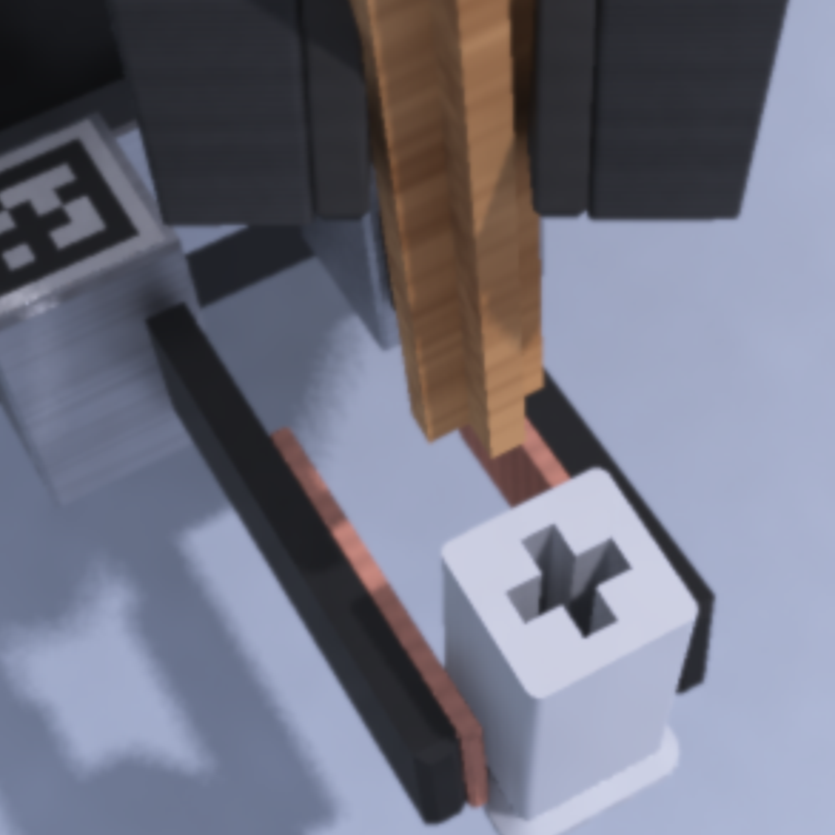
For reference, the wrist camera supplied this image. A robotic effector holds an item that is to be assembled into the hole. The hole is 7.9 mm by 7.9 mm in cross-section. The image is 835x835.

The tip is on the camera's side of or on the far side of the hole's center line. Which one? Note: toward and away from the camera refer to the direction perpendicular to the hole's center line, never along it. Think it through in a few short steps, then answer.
Tip at [477, 400], hole at [568, 580]
Gap along the axis ≈ 11.4 mm
Pushed straight in, it lands at [476, 492]
Its miss has a component of 81.7 px away from the camera
Scale that way ≈ 13.9 px/mm
Offset = 81.7 / 13.9 = 5.9 mm
=> Far side
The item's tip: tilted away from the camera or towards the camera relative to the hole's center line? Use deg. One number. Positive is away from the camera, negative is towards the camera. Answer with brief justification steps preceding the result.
If it were straight, the item would be seen about 31° from end-on
It's seen about 30° from end-on
Its tail end leans 31 - 30 = 1° towards the camera, so its tip points away from the camera
=> 1
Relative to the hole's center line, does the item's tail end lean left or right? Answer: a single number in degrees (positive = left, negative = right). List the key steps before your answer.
Tip at [477, 400]
30 mm back along its center line: [448, 62]
If it were straight, that would be at [481, 47]
The difference has a component of 31.3 px left
At about 22.57 px/mm, that's 31.3 / 22.57 = 1.4 mm
Its tail end leans asin(1.4 / 30) = 3° that way, so its tip points right
=> 3
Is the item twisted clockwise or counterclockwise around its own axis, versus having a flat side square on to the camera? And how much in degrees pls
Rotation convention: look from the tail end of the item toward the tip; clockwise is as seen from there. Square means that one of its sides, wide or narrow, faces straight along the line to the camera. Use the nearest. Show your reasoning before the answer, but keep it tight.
Across its tip, its midline runs from [420, 429] to [533, 372]
Square to the camera, that would run from [413, 406] to [541, 395]
So it's rolled about 24° counterclockwise
=> Counterclockwise, 24°
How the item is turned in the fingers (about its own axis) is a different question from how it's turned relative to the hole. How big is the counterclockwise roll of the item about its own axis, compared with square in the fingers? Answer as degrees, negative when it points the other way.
28
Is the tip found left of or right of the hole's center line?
Left
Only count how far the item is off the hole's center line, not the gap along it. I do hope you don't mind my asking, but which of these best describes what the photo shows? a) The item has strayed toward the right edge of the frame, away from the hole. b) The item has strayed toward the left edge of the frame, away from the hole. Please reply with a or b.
b
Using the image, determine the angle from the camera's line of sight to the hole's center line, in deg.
26°
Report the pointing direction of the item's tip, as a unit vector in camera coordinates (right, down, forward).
[0.05, 0.38, 0.92]
